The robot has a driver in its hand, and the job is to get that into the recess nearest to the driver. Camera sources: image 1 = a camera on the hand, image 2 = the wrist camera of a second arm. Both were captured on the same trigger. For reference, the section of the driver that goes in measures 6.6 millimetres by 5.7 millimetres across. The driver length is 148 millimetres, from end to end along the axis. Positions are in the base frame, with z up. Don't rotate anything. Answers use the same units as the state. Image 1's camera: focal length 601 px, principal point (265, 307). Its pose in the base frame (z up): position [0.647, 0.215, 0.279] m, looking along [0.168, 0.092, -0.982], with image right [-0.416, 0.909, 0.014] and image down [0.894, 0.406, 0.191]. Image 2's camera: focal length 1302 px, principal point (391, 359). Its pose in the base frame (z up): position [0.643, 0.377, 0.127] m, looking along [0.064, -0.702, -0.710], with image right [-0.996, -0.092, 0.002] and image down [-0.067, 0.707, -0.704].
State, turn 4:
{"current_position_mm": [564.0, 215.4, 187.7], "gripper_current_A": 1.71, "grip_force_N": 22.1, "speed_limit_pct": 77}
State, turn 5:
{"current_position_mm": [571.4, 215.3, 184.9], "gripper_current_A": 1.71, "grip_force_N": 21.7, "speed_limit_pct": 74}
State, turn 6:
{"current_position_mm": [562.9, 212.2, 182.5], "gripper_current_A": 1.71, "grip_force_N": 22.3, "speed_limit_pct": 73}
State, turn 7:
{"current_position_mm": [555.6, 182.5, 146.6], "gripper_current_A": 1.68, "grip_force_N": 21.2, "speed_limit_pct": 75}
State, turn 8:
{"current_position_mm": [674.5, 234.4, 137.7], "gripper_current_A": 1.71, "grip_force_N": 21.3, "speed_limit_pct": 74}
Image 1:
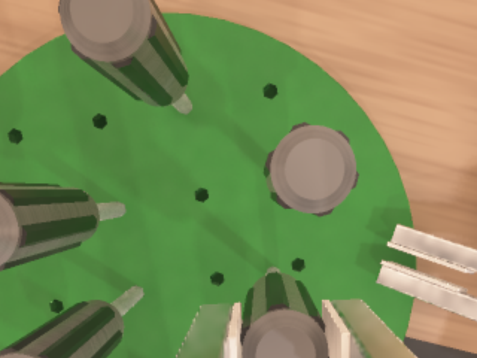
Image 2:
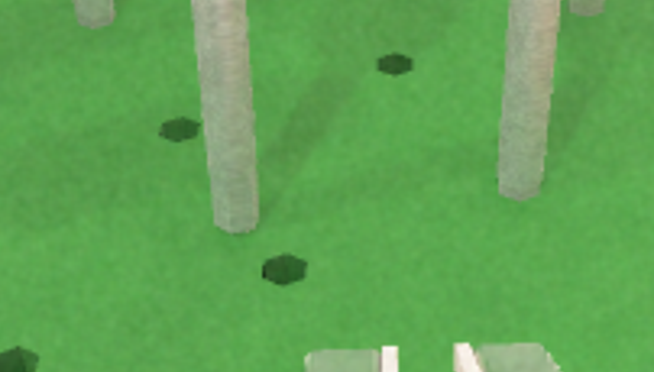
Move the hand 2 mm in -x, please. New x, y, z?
[672.5, 234.4, 137.7]
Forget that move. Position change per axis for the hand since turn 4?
[110.5, 19.0, -50.0]
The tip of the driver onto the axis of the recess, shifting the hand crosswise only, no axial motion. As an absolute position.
[666.5, 243.3, 137.7]
